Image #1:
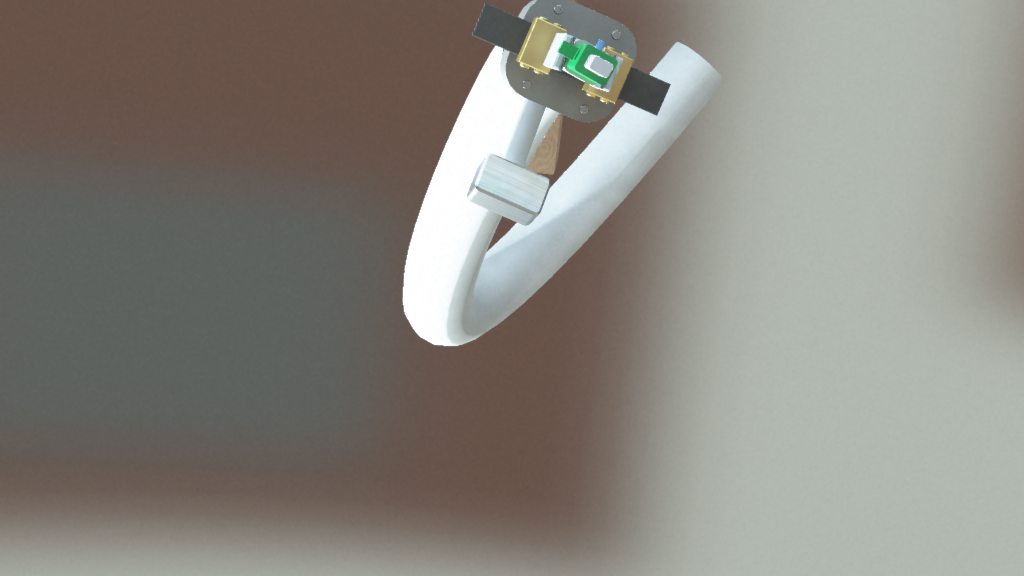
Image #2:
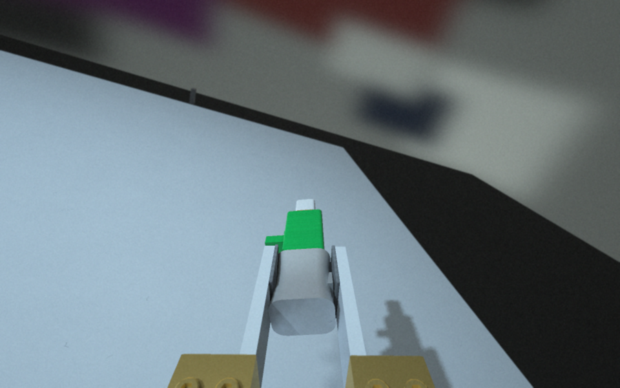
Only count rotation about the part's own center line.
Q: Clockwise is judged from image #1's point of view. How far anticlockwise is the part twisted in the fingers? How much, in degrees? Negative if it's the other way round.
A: -6
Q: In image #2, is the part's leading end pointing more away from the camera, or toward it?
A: Away
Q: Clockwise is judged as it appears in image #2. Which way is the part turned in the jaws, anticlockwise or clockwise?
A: Anticlockwise
